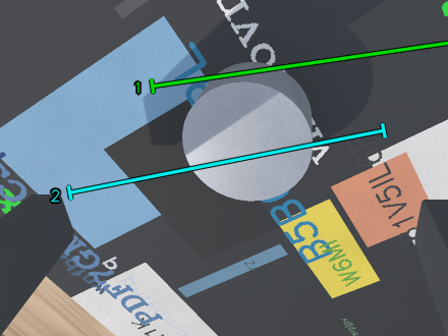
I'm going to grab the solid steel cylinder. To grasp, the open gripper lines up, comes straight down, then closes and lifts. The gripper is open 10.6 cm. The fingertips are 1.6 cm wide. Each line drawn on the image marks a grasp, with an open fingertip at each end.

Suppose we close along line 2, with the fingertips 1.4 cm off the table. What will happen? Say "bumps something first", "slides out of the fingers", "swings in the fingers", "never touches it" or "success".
success
